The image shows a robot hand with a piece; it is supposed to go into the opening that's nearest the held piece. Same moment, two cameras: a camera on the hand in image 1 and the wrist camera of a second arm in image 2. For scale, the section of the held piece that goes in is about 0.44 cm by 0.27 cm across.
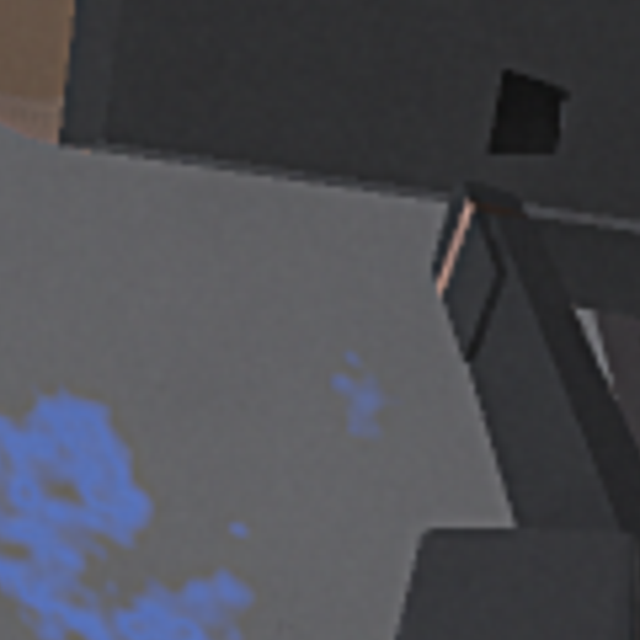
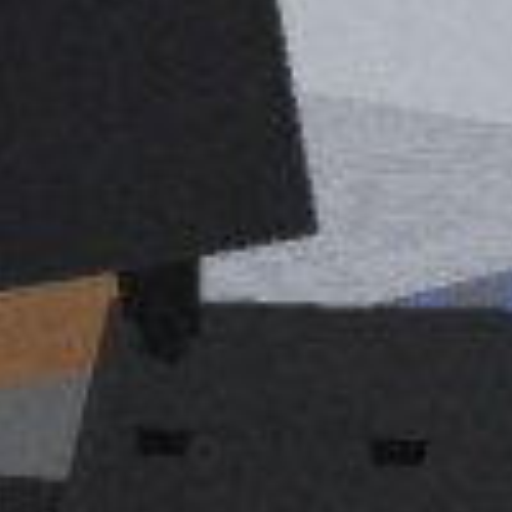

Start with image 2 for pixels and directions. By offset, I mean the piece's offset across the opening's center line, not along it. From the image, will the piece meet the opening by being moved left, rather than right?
Yes

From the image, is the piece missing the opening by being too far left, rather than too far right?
No

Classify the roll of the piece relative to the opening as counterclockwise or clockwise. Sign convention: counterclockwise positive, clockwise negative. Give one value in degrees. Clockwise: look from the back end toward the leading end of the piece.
-8

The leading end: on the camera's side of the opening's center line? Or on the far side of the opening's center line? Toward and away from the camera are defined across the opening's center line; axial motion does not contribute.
far side

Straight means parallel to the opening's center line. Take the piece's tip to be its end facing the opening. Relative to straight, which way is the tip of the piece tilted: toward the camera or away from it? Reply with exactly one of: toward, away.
away

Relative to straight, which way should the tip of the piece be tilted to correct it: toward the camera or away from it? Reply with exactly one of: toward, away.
toward

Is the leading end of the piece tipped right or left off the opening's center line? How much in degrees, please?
right, 2°
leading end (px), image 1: (466, 196)
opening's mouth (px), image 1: (528, 117)
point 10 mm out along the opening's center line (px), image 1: (511, 260)
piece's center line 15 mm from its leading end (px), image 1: (559, 446)
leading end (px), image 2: (167, 355)
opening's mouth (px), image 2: (162, 442)
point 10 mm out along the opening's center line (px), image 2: (157, 338)
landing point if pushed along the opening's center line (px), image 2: (170, 423)
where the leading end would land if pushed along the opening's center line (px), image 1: (480, 103)
